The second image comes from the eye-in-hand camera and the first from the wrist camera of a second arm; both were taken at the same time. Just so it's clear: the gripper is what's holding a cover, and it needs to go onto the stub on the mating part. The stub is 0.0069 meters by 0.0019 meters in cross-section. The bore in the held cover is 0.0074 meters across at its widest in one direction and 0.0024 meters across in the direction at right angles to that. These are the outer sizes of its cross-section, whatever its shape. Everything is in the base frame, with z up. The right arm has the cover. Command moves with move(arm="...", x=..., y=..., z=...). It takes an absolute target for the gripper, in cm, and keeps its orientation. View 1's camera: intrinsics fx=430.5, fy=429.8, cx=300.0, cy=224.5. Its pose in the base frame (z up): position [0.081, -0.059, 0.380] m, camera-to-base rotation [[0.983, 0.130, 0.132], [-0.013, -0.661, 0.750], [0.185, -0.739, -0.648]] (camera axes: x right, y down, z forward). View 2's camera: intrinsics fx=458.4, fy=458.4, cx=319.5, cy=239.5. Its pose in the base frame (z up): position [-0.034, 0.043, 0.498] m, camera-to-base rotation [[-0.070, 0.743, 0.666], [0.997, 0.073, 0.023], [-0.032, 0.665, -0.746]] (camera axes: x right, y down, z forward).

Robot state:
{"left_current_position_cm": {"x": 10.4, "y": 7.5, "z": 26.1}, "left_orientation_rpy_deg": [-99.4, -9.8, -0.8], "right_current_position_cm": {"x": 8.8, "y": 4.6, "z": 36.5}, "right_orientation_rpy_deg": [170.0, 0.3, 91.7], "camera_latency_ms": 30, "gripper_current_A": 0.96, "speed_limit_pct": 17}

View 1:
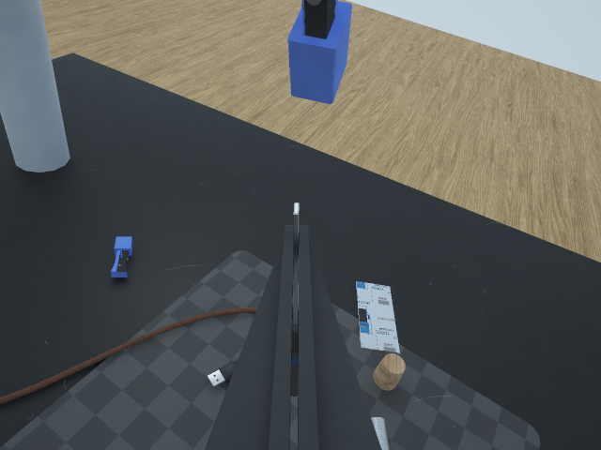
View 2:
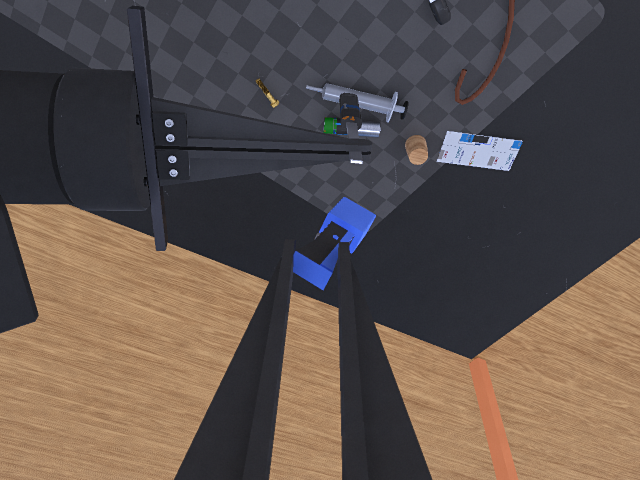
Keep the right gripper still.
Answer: move(arm="right", x=8.8, y=4.6, z=36.5)
